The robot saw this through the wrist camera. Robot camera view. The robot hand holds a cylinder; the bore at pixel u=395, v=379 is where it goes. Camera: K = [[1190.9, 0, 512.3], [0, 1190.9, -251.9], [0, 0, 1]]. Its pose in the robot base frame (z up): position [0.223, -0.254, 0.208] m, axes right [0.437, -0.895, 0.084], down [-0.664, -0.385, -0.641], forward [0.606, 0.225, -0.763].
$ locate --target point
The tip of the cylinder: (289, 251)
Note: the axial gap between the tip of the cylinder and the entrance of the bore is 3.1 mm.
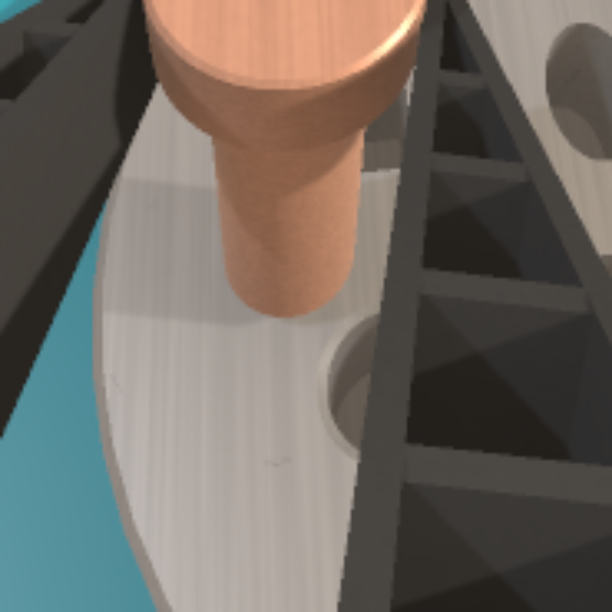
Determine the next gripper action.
Swing the cylinder's top 3 deg left and 5 deg toward the bottom of the picture, pivoting on its leading end. Shift the cylinder 12.4 mm right and 11.9 mm toward the bottom of the picture. Then slide it straight in.
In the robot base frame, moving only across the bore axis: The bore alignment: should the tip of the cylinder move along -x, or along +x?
-x
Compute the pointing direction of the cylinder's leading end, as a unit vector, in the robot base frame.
[-0.11, 0.00, -0.99]
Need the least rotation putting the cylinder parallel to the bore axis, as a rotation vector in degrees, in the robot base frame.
[0, -6, 0]
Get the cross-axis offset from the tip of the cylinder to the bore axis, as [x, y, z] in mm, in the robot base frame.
[-5.3, -16.4, 0.0]
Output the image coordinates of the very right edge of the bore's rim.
(463, 381)
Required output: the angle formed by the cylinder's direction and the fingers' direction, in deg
62 deg
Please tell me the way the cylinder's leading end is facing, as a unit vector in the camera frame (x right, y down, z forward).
[-0.13, 0.71, 0.69]
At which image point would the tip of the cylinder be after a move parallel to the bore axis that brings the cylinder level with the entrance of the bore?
(291, 259)
